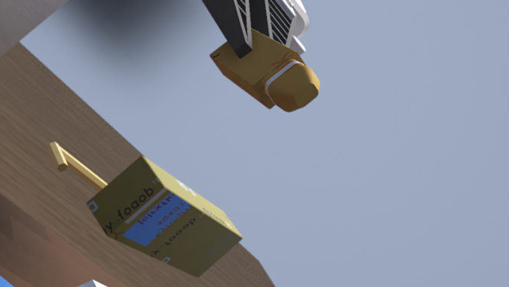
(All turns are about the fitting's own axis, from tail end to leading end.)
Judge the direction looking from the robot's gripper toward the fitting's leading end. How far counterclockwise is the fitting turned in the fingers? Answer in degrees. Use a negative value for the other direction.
5
